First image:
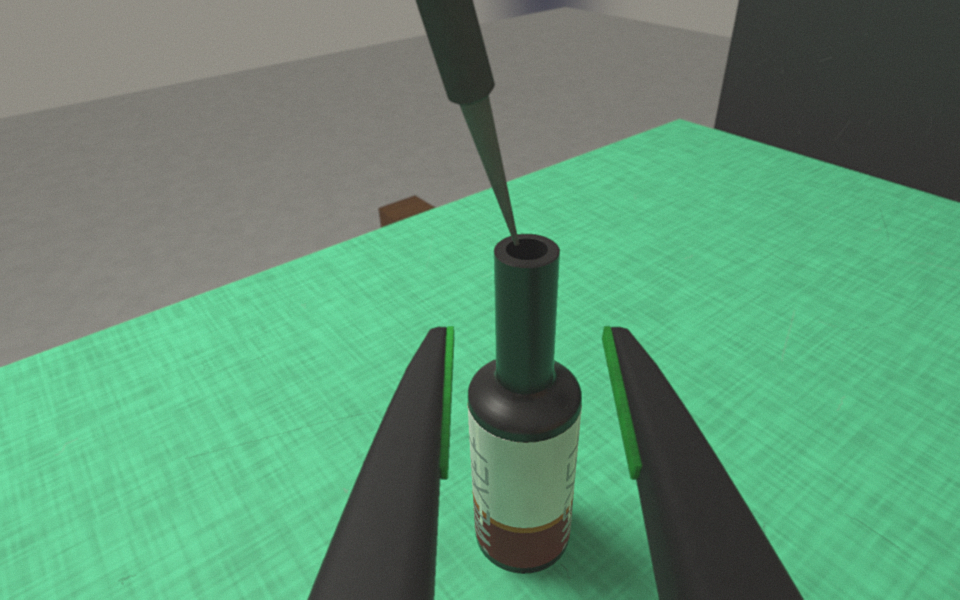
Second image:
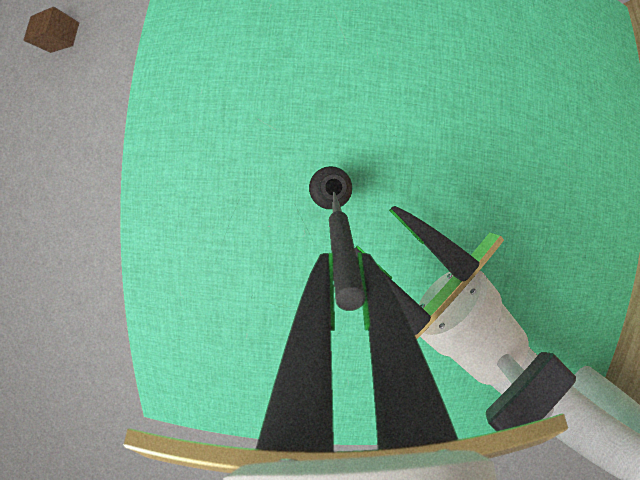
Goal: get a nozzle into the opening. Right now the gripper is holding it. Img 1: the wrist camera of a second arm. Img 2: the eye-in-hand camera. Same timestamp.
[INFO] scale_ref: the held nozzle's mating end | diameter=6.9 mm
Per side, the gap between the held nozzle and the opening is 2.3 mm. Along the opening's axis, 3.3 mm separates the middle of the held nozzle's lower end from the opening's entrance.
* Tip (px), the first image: (516, 243)
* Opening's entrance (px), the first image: (526, 249)
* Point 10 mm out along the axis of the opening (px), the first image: (527, 216)
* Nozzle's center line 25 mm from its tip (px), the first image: (494, 167)
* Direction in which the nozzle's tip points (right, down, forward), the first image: [0.25, 0.64, 0.72]
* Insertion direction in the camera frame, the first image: [0.03, 0.81, 0.58]
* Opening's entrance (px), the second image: (333, 187)
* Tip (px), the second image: (334, 193)
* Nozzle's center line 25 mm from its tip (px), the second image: (336, 206)
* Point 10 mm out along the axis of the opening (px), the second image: (334, 186)
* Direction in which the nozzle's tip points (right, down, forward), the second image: [-0.01, -0.45, 0.89]
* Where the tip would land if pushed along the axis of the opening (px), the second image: (333, 193)
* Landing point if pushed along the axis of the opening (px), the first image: (516, 254)
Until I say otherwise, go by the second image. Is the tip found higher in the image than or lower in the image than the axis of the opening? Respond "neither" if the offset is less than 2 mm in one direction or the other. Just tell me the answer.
Lower
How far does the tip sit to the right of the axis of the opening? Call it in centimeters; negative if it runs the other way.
0.0
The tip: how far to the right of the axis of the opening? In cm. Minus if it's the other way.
0.0
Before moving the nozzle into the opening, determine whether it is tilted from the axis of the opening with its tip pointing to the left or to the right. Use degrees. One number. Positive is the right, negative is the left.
0
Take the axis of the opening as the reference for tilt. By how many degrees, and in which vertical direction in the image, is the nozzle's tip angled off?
18° up
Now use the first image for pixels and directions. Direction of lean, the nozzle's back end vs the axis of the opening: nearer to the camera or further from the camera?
Nearer
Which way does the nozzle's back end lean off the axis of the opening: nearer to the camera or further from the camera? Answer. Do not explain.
Nearer
